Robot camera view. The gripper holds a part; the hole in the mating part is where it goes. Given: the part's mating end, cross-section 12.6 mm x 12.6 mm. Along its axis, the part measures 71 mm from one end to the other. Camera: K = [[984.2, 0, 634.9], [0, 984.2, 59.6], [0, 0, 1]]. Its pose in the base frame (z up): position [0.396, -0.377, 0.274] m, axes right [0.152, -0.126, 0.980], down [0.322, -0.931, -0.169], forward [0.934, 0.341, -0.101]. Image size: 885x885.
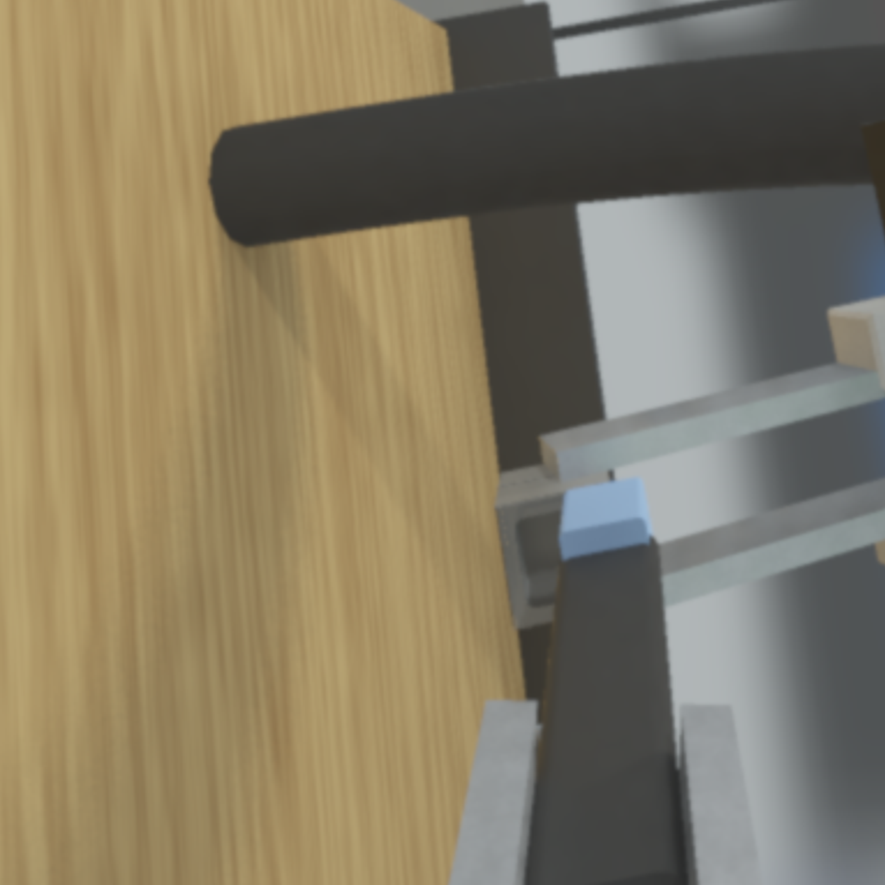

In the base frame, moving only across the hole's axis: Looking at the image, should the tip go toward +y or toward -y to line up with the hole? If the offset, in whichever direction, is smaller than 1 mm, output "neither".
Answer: -y
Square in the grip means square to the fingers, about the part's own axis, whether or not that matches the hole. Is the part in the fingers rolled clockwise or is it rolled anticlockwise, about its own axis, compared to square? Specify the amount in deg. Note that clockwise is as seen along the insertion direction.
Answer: anticlockwise, 12°
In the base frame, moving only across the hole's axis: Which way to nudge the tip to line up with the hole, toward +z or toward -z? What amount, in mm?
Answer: -z, 8.3 mm
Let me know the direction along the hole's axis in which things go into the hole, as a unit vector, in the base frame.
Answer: [0.96, 0.19, -0.21]
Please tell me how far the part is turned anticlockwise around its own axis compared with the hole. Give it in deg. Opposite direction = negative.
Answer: 1
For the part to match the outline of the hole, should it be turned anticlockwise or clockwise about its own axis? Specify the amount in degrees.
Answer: clockwise, 1°
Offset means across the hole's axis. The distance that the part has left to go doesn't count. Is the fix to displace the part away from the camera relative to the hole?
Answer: Yes
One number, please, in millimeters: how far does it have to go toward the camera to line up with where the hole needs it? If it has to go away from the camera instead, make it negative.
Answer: -7.7 mm
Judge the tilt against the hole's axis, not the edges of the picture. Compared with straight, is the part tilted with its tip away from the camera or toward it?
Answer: It's tilted with its tip toward the camera.
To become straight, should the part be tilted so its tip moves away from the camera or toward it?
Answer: It should be tilted so its tip moves away from the camera.
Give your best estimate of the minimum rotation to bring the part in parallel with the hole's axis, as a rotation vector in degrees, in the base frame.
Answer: [-3, 5, -9]
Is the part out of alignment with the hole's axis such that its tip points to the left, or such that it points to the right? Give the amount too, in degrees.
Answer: right, 5°
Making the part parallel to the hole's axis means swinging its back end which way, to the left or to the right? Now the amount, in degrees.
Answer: right, 5°
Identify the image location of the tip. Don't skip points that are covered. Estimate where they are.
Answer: (610, 520)
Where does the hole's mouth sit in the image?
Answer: (562, 555)
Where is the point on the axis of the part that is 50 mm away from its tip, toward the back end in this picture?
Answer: (606, 743)
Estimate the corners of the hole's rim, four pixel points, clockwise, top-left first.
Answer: (512, 520), (597, 502), (611, 591), (526, 610)
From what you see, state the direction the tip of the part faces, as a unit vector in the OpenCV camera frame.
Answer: [-0.02, -0.01, 1.00]
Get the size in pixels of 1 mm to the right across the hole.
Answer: 6.0
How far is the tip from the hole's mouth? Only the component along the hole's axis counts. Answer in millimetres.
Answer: 12.4 mm
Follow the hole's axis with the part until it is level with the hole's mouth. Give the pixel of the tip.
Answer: (605, 499)
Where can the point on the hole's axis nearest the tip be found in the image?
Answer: (563, 582)
